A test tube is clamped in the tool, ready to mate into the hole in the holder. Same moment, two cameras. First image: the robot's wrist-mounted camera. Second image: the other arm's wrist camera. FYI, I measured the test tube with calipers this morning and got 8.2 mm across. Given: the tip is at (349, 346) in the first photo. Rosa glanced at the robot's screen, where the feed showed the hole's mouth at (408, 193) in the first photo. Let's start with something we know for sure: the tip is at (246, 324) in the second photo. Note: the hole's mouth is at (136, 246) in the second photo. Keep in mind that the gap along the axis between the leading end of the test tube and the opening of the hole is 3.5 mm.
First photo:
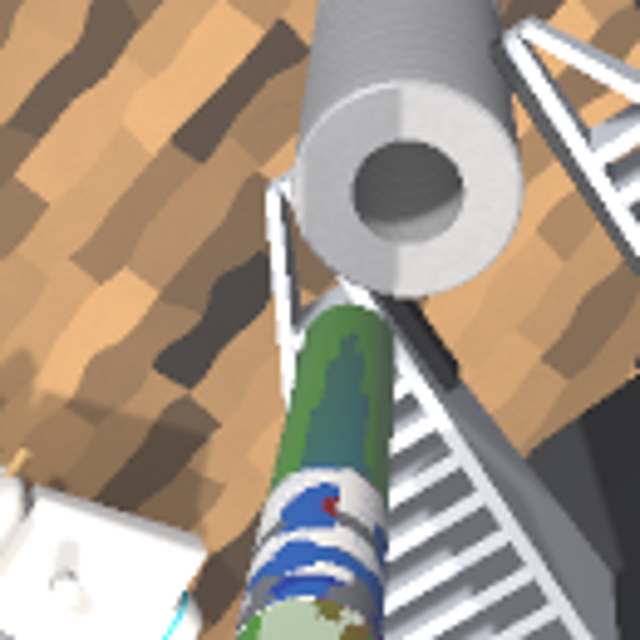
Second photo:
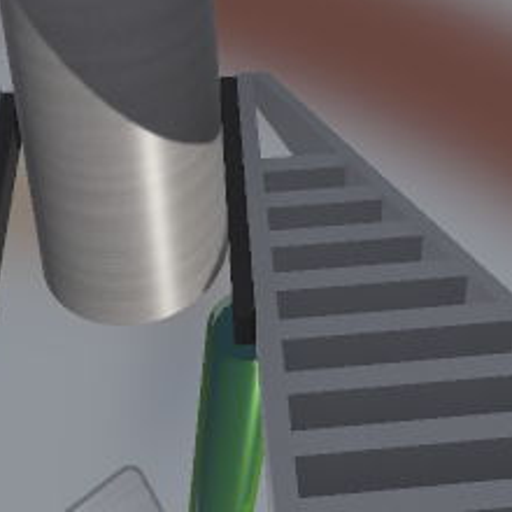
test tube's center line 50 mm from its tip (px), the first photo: (322, 548)
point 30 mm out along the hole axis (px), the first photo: (407, 343)
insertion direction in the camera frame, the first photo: [-0.05, -0.36, 0.93]
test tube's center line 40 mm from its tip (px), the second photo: (222, 501)
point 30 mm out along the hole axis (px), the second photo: (155, 428)
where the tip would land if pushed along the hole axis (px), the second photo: (245, 300)
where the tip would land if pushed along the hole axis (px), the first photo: (350, 329)
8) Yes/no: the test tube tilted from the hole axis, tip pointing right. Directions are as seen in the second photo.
yes
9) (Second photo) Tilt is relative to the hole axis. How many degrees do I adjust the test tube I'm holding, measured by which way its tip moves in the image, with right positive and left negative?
-5°
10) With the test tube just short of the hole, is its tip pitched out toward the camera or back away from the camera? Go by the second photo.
Out toward the camera
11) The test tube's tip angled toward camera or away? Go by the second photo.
toward
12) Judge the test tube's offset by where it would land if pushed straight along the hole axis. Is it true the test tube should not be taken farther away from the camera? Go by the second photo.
No
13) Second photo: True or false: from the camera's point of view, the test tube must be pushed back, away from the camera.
True
